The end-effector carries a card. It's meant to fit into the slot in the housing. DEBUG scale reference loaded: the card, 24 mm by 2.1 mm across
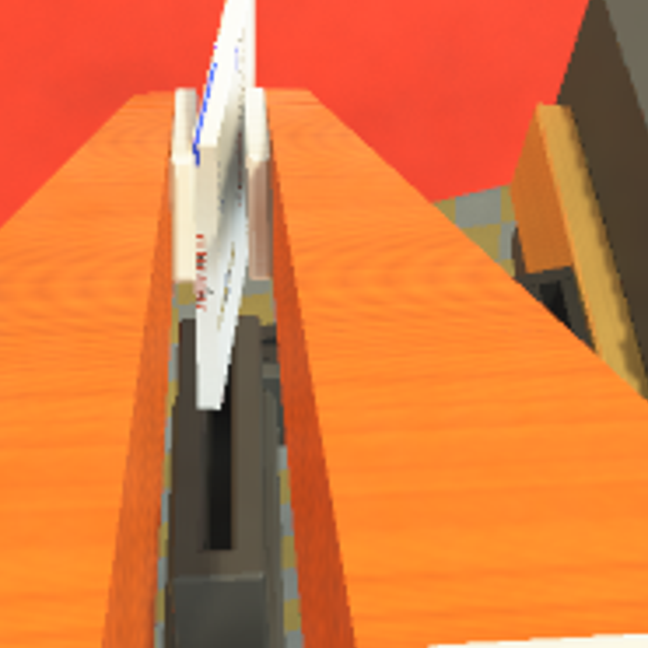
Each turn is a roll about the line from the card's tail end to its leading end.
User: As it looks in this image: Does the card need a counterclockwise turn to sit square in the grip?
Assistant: Yes

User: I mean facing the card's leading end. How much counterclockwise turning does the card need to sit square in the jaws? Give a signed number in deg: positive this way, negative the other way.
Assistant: -9

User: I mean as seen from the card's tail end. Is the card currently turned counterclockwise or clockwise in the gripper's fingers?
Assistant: Clockwise

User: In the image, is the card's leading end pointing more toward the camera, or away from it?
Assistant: Away

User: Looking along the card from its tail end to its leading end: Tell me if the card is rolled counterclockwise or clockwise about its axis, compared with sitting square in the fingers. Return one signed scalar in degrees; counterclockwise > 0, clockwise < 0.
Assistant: -9
